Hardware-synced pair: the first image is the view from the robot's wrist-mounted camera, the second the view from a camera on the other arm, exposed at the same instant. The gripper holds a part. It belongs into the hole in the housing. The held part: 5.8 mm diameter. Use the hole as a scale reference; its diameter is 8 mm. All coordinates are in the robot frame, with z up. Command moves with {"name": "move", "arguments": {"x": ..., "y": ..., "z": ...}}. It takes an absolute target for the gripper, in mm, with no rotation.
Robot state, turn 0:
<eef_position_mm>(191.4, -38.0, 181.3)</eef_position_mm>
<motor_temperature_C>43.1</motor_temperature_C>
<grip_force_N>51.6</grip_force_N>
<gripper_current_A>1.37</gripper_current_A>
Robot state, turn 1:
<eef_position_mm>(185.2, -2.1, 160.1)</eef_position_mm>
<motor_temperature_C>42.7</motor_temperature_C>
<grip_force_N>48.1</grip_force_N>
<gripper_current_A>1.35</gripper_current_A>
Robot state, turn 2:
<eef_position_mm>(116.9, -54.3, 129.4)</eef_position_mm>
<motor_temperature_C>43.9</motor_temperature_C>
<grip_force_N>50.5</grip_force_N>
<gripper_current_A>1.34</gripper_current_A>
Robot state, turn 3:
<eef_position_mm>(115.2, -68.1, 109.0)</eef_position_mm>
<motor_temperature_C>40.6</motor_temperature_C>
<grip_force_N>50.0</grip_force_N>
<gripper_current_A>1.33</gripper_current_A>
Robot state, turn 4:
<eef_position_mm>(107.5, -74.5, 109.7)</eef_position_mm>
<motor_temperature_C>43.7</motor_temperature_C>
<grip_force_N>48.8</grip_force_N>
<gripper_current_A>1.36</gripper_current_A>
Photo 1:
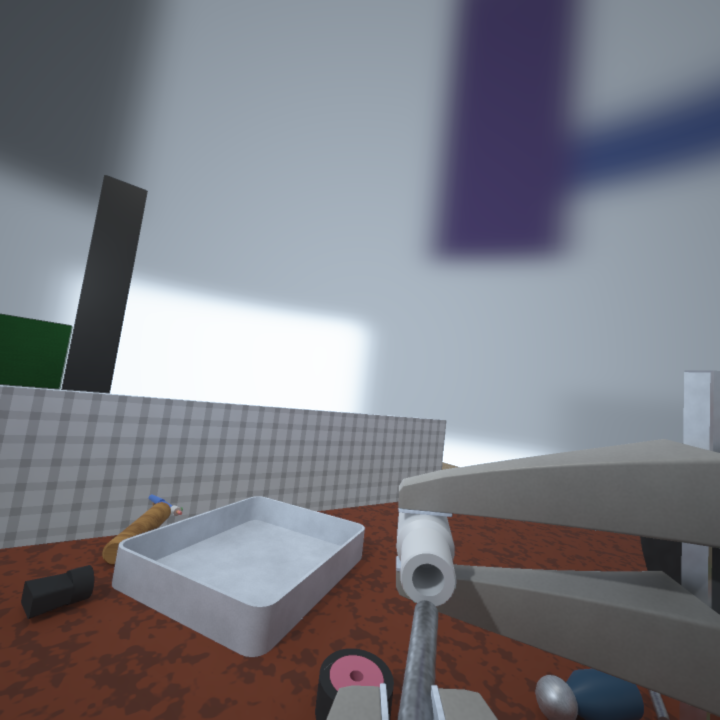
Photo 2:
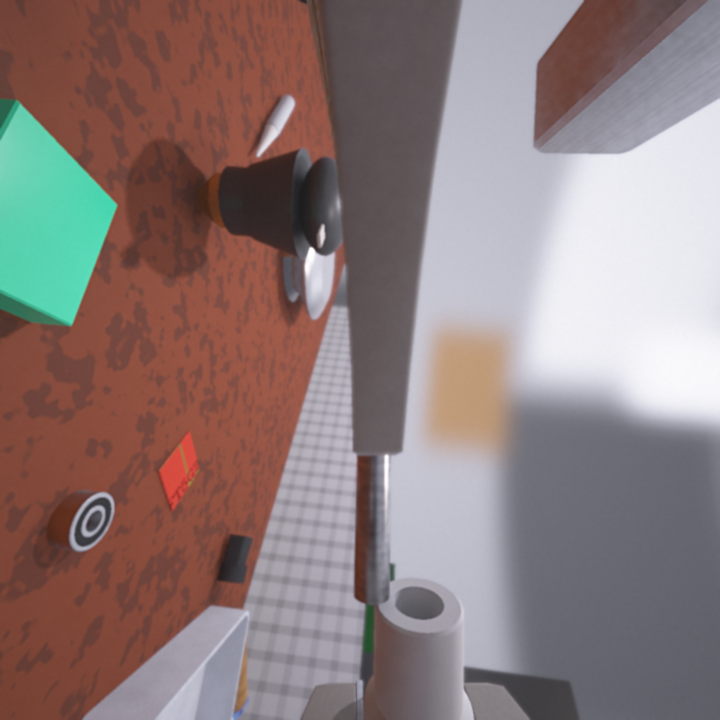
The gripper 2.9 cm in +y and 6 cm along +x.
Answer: {"name": "move", "arguments": {"x": 167.5, "y": -45.5, "z": 109.7}}
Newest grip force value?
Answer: 48.8 N
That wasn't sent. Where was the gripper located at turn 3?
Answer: (115.2, -68.1, 109.0)
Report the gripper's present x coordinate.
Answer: 107.5 mm
